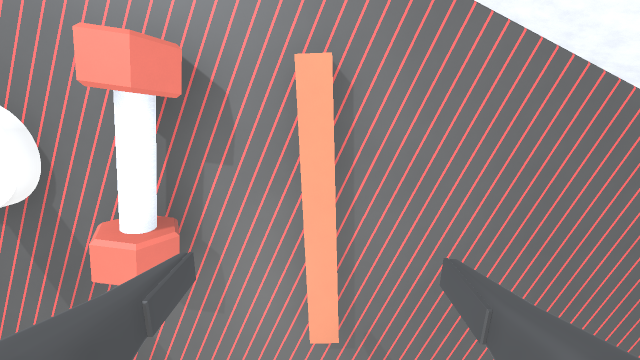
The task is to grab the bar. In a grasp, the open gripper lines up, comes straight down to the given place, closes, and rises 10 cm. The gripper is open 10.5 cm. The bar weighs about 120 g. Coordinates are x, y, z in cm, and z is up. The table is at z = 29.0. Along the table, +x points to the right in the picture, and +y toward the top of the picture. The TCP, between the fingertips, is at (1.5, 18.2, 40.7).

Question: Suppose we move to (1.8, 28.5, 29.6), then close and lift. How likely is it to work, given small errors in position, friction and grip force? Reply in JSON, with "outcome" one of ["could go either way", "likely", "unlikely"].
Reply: {"outcome": "likely"}

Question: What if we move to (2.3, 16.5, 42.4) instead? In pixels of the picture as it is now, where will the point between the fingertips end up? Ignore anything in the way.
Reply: (338, 334)

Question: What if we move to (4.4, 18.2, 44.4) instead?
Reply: (416, 340)

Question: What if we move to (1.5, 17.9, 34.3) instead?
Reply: (319, 218)

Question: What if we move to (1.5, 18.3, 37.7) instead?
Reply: (318, 235)
